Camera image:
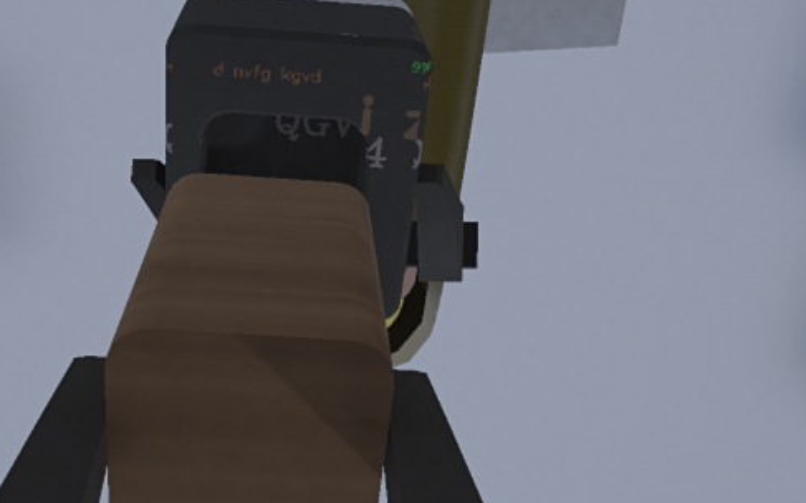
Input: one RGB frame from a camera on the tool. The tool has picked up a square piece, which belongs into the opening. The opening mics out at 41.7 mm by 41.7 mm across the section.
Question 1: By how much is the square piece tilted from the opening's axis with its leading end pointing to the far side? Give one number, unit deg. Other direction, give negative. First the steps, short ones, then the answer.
If it were straight, the square piece would be seen about 29° from end-on
It's seen about 26° from end-on
Its tail end leans 29 - 26 = 3° to the near side, so its leading end points to the far side
Final answer: 3
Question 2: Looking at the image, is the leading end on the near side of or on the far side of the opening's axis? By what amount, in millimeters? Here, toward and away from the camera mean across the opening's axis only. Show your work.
Leading end at (265, 270), opening at (281, 195)
Gap along the axis ≈ 57.3 mm
Pushed straight in, it lands at (272, 161)
Its miss has a component of 32.8 px to the near side
Scale that way ≈ 3.63 px/mm
Offset = 32.8 / 3.63 = 9.0 mm
Final answer: Near side, 9.0 mm
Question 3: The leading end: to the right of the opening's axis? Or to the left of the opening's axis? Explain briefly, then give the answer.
Leading end at (265, 270), opening at (281, 195)
Gap along the axis ≈ 57.3 mm
Pushed straight in, it lands at (272, 161)
Its miss has a component of 10.9 px left
Scale that way ≈ 3.93 px/mm
Offset = 10.9 / 3.93 = 2.8 mm
Final answer: Left
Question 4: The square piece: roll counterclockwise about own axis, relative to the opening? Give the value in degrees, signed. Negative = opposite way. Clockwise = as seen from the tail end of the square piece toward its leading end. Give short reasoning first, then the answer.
Across its leading end, its midline runs from (166, 263) to (362, 276)
Matched to the opening, that would run from (166, 263) to (362, 276)
So it's rolled about 0°
Final answer: 0
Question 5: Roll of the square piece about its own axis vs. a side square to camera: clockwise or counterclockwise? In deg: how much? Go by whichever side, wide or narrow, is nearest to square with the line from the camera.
Counterclockwise, 2 degrees
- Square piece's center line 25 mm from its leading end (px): (258, 333)
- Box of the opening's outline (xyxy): [198, 111, 370, 271]
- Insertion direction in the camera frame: [-0.02, -0.47, 0.88]
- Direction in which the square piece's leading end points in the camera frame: [-0.01, -0.43, 0.90]
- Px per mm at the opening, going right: 3.9
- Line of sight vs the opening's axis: 24 degrees
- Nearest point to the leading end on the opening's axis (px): (276, 309)
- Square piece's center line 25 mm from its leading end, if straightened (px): (260, 338)
